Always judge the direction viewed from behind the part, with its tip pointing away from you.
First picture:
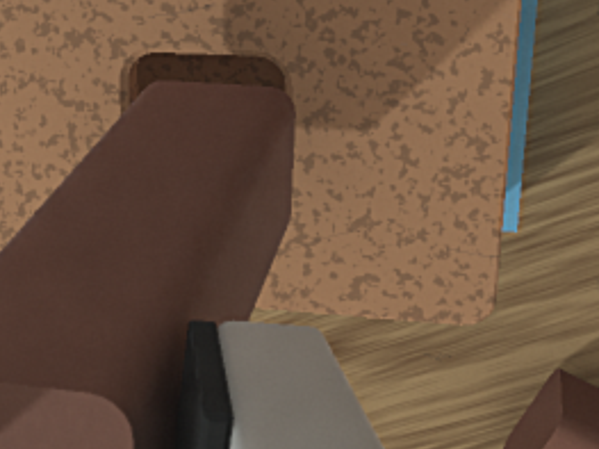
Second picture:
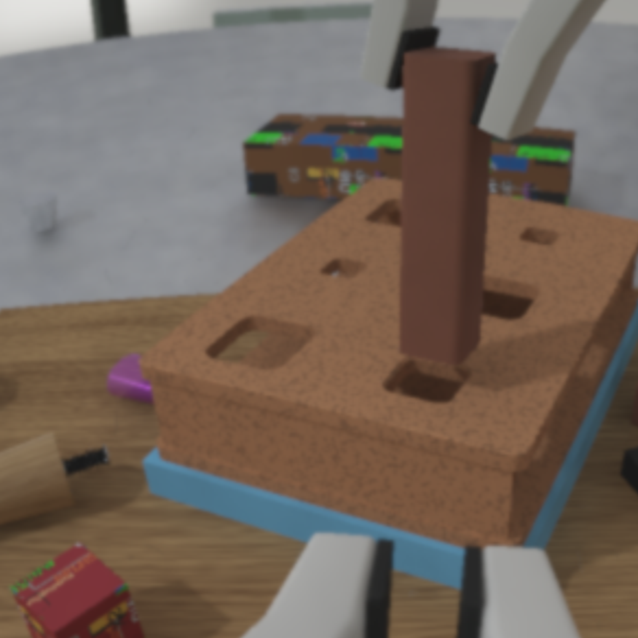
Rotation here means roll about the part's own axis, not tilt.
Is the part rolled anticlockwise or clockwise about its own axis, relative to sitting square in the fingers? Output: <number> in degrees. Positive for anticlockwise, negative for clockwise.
5.1
